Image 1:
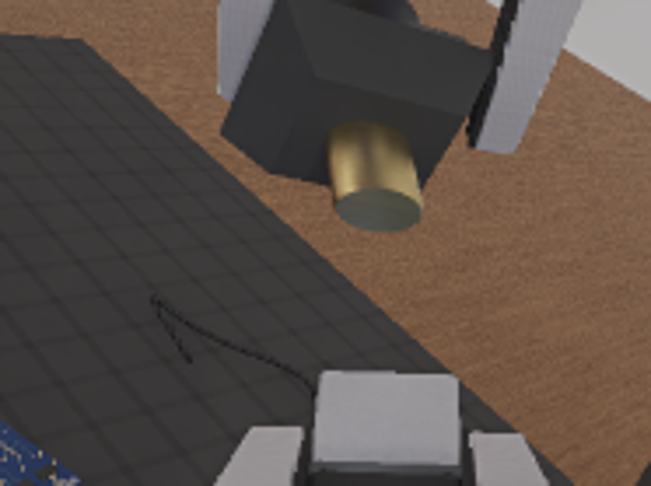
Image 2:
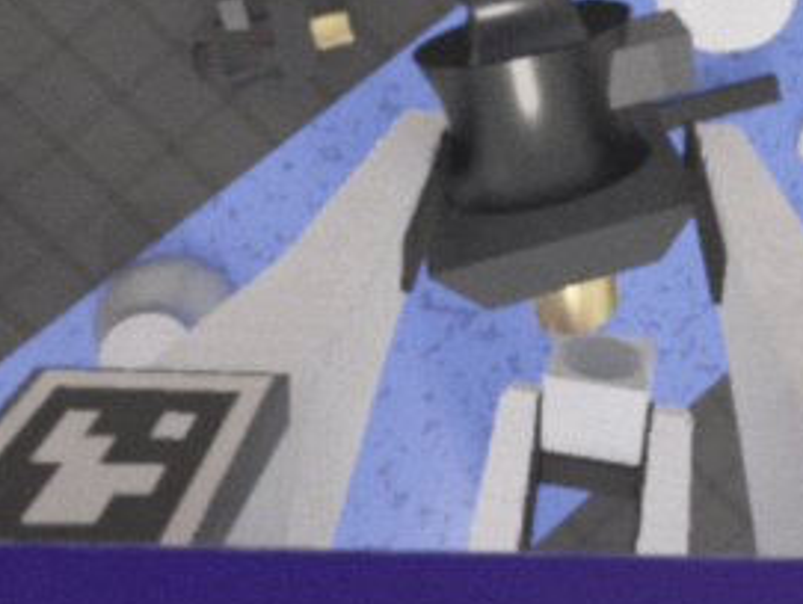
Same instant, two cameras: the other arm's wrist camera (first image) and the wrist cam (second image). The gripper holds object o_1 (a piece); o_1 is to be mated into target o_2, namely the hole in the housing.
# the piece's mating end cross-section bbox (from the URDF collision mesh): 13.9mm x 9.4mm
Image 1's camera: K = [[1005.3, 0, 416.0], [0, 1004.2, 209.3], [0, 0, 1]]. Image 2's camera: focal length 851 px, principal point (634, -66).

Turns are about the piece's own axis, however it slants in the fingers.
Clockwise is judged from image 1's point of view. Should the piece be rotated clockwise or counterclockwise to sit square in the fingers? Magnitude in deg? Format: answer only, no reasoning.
Counterclockwise, 13°

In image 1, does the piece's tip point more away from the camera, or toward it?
Toward
